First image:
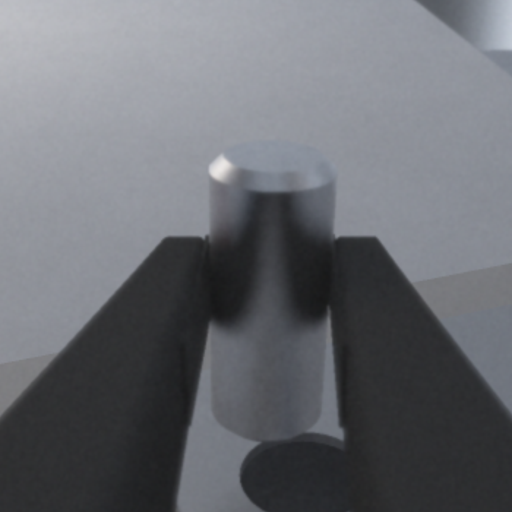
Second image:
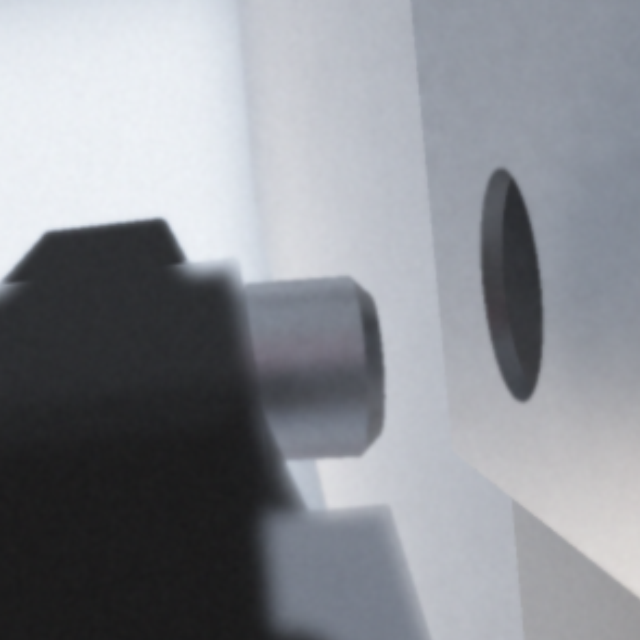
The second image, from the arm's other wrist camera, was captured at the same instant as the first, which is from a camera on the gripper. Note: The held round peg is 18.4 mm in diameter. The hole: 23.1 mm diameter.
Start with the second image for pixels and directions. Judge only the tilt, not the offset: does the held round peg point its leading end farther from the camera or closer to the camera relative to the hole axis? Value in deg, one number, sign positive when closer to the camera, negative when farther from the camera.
-1

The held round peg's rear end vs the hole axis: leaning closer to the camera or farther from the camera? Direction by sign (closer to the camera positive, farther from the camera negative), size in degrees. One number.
1

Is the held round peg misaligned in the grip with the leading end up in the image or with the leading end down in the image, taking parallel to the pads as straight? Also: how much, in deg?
down, 2°

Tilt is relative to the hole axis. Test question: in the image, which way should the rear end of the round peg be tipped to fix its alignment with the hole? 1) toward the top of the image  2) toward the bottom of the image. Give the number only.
2

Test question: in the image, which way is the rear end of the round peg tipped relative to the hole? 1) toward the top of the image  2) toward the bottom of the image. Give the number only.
1

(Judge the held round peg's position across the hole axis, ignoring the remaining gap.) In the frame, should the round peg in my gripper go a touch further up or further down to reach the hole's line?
up

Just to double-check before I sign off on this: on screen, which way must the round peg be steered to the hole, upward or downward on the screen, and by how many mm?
Upward, 6 mm

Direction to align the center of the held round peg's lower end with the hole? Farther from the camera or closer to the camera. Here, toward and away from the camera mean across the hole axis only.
closer

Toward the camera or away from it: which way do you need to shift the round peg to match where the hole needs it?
Toward
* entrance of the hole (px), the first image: [305, 473]
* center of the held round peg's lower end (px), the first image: [266, 414]
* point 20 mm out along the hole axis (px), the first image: [306, 378]
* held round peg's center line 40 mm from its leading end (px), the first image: [272, 189]
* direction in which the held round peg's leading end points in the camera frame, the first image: [-0.01, 0.90, 0.44]
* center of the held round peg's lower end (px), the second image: [373, 364]
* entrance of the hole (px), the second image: [508, 285]
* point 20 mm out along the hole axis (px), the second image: [303, 308]
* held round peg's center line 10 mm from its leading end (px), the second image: [273, 371]
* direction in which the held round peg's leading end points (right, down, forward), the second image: [0.99, -0.07, -0.10]
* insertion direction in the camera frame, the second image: [0.99, -0.10, -0.11]
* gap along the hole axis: 13 mm
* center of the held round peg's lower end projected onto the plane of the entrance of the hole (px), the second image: [510, 350]
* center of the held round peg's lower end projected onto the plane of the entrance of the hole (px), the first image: [267, 477]

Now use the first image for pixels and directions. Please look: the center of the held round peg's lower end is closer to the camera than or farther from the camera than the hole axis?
closer

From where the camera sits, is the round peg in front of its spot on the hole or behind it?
in front
